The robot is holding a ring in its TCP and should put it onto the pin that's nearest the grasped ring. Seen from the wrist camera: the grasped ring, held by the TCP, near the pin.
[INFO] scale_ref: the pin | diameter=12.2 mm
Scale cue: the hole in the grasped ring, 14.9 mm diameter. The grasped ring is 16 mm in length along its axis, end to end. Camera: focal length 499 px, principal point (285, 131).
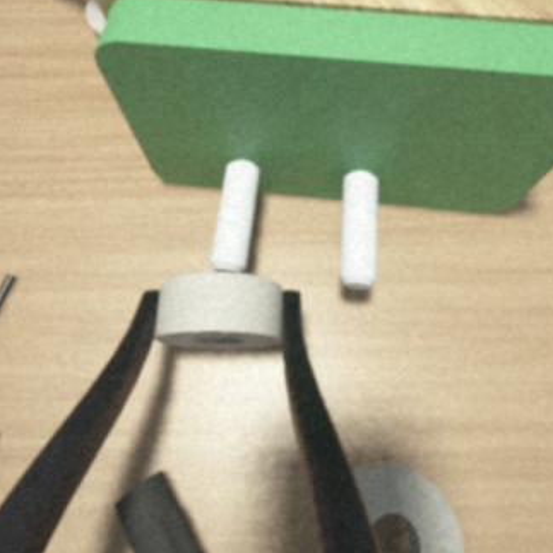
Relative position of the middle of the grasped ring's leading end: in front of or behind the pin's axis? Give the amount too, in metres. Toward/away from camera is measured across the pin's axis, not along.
Unclear from this view: probably between 0.0110 m in front and 0.0010 m in front. I'd look again from closer, or from another side.
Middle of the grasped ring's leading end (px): (222, 287)
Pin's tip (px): (226, 272)
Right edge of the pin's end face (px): (239, 274)
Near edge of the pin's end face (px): (227, 269)
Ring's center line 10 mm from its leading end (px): (220, 320)
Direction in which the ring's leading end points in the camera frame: [0.00, -0.86, 0.50]
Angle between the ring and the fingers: 39°
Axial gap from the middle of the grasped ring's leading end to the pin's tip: 0.0060 m
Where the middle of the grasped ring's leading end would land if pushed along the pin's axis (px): (225, 268)
